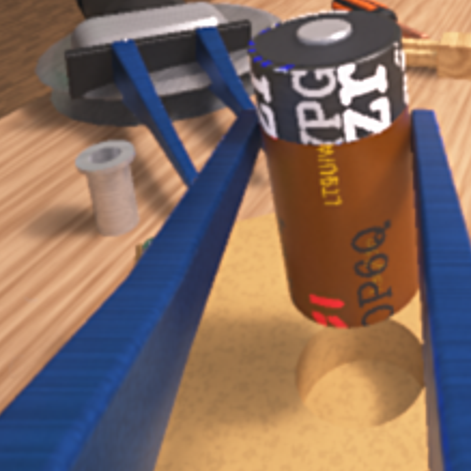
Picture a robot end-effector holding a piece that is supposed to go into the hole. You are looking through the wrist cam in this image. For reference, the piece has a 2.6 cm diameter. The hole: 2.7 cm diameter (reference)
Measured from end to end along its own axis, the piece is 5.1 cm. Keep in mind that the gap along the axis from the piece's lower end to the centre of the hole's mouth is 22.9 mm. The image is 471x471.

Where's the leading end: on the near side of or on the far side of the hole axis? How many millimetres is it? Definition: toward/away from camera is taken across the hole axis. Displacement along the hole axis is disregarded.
near side, 0.3 mm
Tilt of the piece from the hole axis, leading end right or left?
right
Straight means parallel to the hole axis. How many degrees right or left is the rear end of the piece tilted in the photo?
3° left.
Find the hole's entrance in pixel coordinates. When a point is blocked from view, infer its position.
[361, 366]
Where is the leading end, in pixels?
[356, 276]
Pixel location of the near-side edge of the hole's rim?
[365, 428]
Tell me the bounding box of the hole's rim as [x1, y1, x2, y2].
[295, 314, 428, 428]
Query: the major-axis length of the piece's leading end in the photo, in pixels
136 px
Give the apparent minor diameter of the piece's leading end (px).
96 px
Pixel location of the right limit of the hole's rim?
[427, 359]
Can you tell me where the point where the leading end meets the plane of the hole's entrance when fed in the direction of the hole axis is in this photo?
[361, 367]
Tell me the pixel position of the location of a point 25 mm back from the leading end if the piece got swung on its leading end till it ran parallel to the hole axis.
[348, 163]
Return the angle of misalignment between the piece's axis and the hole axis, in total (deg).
3°
